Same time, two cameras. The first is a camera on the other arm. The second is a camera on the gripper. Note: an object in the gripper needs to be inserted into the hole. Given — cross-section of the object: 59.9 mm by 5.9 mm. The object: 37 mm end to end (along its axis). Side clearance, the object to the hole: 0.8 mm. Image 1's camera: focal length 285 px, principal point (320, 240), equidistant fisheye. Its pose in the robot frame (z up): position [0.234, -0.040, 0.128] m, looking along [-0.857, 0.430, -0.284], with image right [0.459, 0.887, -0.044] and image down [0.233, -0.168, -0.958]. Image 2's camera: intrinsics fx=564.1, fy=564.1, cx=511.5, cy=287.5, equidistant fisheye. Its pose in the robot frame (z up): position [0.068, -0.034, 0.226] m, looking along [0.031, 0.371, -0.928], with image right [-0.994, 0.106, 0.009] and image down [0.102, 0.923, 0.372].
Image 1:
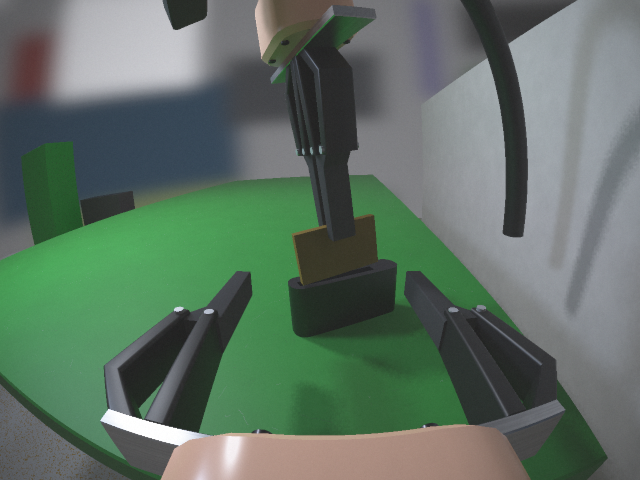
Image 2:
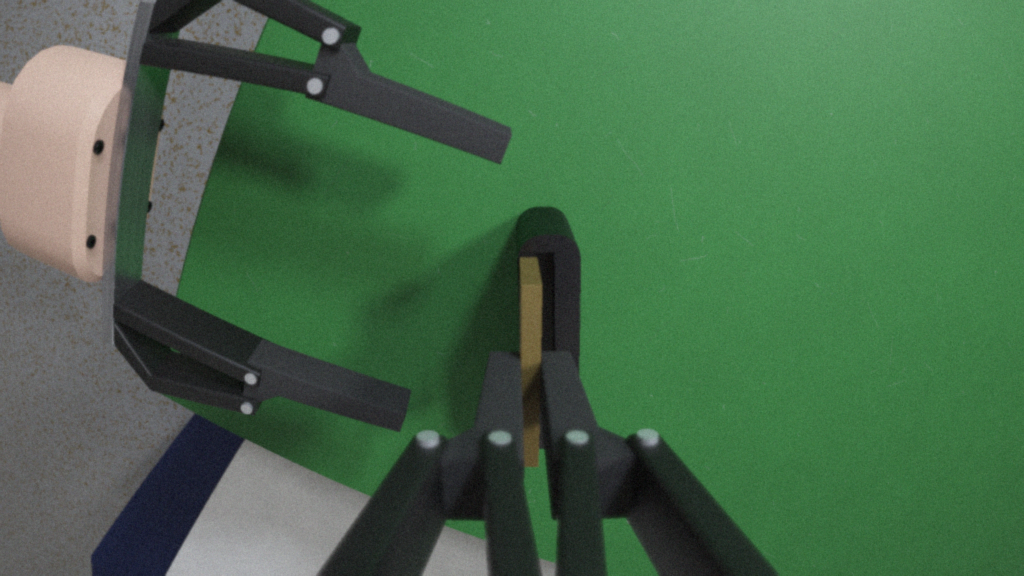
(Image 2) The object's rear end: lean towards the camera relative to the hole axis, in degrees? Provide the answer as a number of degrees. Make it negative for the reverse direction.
6
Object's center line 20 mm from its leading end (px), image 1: (337, 246)
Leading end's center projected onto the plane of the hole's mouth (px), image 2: (527, 332)
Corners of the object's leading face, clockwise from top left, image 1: (300, 282), (374, 259), (378, 261), (303, 285)
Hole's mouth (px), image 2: (544, 332)
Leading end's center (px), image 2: (527, 339)
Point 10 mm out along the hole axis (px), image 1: (336, 263)
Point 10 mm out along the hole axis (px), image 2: (546, 345)
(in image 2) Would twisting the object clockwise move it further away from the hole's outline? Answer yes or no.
Yes
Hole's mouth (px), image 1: (337, 275)
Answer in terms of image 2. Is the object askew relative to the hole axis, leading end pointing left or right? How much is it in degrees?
0 degrees
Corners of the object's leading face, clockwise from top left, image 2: (519, 257), (537, 257), (534, 413), (519, 413)
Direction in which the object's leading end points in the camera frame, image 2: [0.00, -0.27, 0.96]
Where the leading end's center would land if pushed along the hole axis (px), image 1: (341, 278)
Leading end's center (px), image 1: (340, 271)
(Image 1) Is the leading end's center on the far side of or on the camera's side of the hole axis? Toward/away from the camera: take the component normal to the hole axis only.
Camera's side
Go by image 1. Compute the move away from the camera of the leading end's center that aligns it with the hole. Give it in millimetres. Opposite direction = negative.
6
